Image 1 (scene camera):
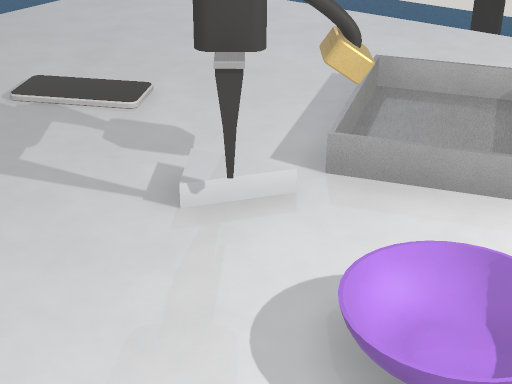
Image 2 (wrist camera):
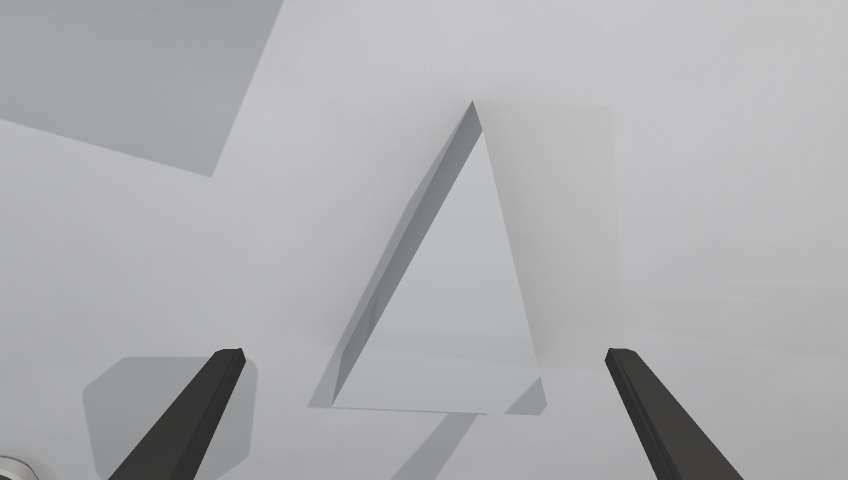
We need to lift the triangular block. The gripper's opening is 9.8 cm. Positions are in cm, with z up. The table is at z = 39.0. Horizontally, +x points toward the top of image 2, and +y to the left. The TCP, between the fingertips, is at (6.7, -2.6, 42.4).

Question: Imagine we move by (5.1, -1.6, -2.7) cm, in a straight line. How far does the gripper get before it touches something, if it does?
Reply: All the way
